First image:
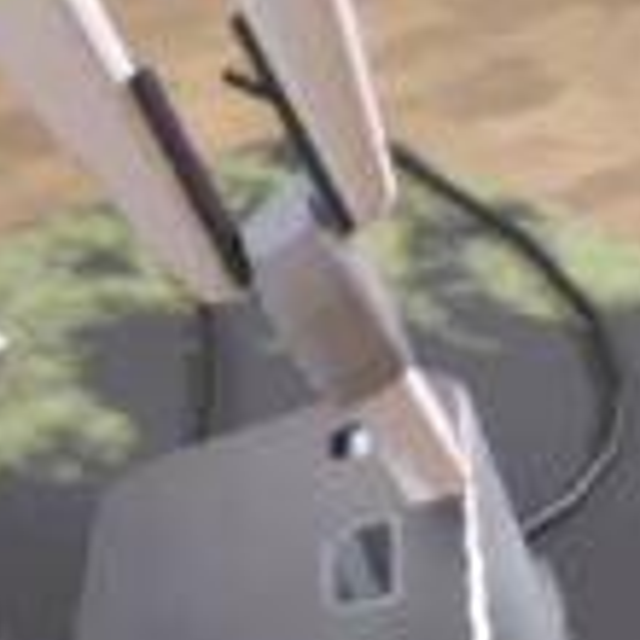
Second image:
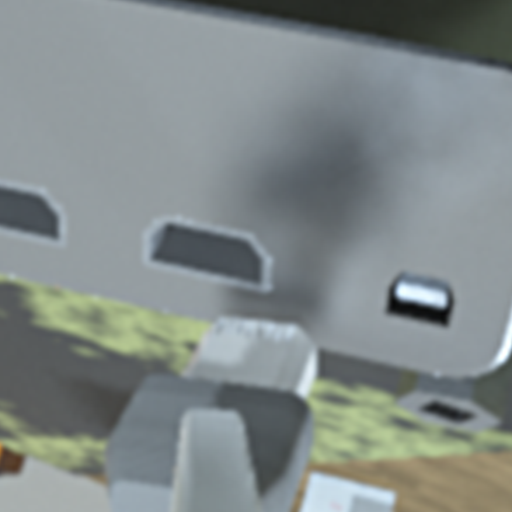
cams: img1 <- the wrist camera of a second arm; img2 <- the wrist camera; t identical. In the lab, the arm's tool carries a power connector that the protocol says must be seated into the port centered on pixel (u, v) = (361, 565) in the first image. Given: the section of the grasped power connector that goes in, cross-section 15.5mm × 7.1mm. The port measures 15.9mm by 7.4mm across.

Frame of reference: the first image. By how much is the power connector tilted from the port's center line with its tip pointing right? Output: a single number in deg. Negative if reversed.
9
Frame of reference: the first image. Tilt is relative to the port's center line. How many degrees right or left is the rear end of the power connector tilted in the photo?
9° left.
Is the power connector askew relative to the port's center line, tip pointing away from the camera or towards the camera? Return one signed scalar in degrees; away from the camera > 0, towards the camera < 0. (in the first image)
-1
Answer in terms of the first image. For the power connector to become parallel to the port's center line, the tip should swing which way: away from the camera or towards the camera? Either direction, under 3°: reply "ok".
ok
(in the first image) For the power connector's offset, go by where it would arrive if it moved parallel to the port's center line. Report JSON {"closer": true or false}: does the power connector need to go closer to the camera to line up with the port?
{"closer": true}
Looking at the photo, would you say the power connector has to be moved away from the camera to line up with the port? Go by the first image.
No
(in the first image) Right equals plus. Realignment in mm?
-11.7 mm
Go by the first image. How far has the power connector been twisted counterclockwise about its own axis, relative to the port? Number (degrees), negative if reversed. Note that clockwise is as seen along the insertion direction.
8
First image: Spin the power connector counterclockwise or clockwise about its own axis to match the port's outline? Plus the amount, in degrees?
Clockwise, 8°
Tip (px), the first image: x=431, y=467
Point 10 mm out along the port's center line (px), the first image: x=330, y=495
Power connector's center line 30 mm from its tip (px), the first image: x=305, y=264
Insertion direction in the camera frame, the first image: [0.42, 0.78, 0.47]
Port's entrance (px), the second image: x=206, y=251
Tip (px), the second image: x=260, y=342
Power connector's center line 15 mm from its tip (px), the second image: x=230, y=406
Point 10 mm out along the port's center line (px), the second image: x=184, y=298
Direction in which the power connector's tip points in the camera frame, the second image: [0.28, -0.50, 0.82]
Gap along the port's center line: 4.3 mm
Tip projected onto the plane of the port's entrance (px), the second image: x=267, y=322
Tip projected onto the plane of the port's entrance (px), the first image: x=443, y=496
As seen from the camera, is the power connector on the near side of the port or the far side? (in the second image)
far
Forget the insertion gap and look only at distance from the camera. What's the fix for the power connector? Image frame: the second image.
Move it toward the camera.
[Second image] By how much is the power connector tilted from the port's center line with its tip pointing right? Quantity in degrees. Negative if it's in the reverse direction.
3
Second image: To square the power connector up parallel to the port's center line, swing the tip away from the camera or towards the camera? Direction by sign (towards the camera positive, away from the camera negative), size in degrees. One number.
8
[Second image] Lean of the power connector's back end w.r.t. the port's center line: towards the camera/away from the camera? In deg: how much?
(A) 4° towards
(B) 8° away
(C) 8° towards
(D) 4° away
C
